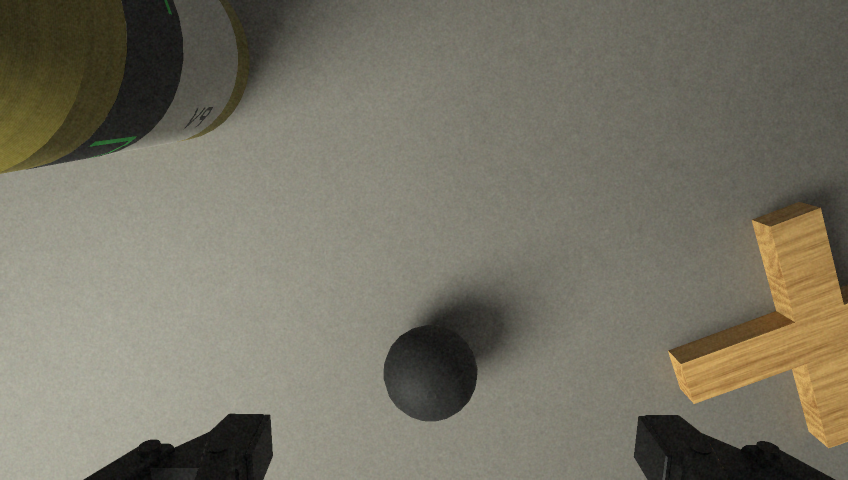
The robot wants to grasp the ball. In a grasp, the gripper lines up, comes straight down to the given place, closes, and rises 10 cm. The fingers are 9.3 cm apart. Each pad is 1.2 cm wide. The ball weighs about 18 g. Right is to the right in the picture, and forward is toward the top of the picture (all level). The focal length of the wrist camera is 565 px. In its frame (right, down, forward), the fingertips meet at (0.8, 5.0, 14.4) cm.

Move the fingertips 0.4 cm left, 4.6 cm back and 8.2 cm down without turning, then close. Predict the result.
It slips out as the fingers close.

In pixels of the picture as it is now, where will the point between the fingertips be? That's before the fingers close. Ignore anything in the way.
(431, 420)
